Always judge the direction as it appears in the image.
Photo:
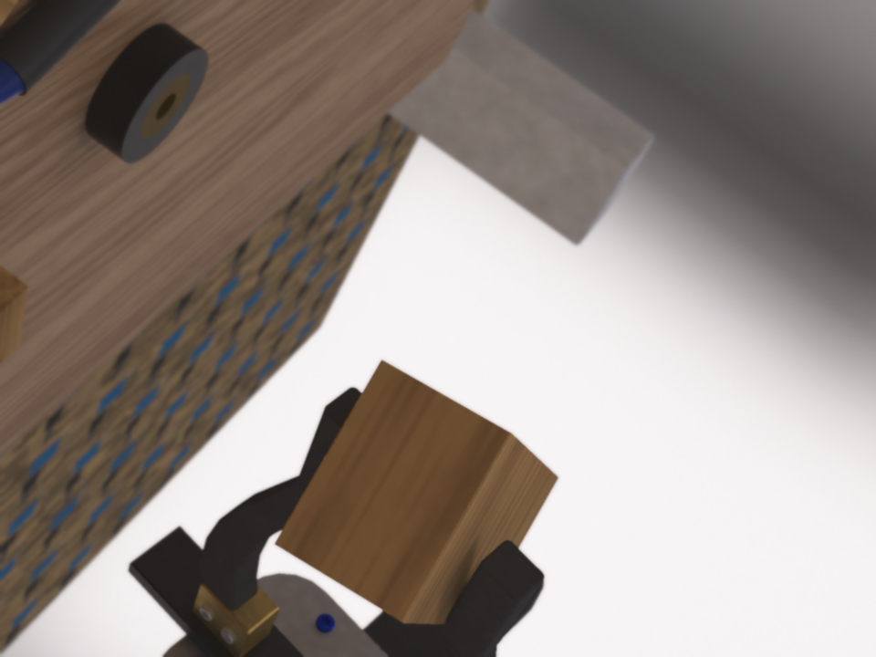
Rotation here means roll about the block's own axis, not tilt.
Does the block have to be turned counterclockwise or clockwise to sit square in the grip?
clockwise
